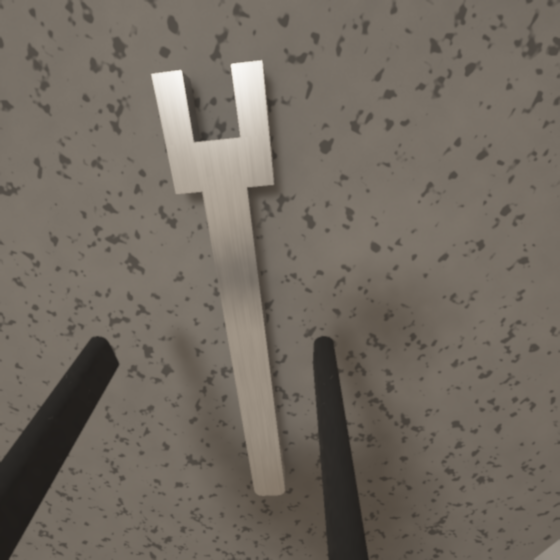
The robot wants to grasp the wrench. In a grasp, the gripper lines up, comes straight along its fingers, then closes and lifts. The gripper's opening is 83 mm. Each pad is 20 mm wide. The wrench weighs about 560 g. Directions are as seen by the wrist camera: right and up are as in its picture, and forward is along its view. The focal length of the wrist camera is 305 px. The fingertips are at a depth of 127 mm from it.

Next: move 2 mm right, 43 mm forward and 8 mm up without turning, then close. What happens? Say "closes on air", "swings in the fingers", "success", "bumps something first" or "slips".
success

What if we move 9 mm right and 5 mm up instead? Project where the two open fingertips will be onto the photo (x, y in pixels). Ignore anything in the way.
(137, 339) and (335, 339)

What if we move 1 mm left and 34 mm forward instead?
(147, 336) and (303, 336)
